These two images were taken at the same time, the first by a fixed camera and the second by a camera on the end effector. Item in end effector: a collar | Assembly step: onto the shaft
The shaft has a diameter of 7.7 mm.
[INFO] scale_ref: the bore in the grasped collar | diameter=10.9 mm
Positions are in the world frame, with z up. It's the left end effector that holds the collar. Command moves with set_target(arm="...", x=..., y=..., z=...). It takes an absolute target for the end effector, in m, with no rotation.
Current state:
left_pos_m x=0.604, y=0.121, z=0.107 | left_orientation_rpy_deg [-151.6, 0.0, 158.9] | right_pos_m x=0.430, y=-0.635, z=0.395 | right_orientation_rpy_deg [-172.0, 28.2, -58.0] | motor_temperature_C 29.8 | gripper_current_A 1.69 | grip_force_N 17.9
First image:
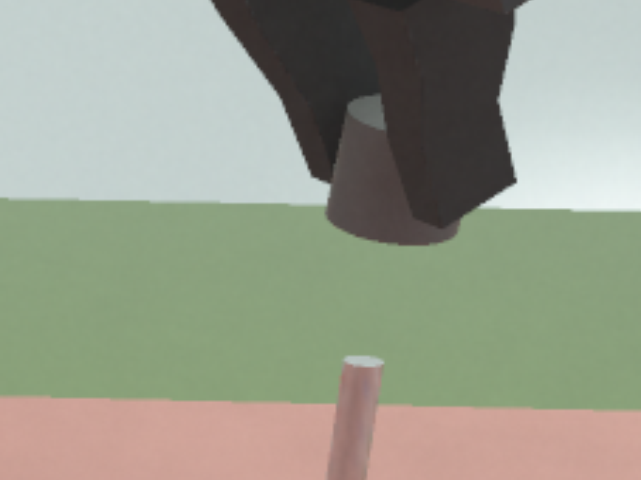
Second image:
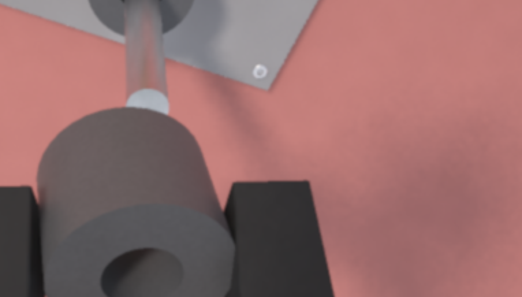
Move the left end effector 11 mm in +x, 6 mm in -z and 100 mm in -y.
set_target(arm="left", x=0.615, y=0.021, z=0.101)
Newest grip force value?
17.9 N
